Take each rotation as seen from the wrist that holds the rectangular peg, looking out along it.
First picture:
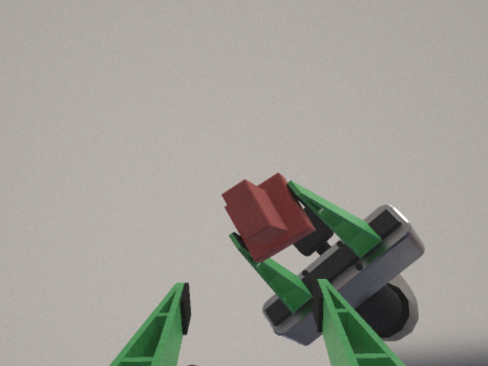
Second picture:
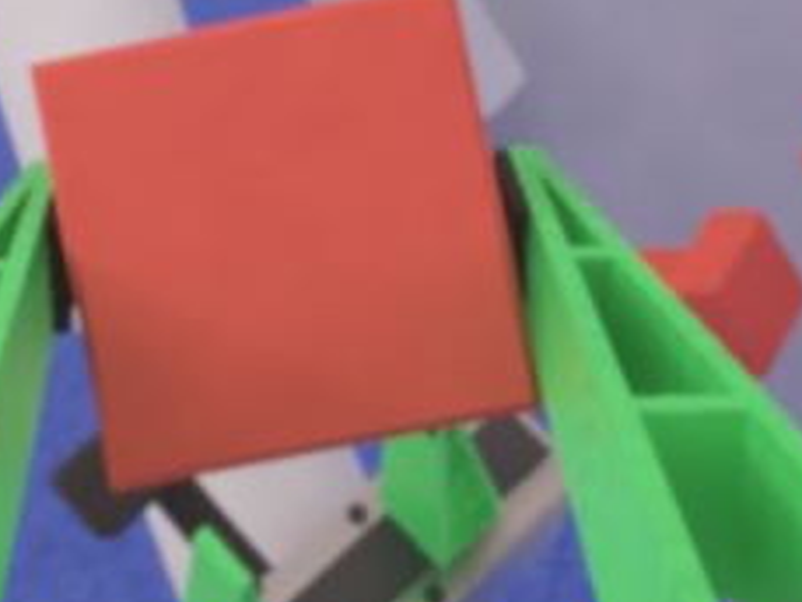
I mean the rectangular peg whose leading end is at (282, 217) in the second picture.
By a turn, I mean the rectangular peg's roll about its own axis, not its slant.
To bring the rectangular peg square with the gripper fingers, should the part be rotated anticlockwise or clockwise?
clockwise
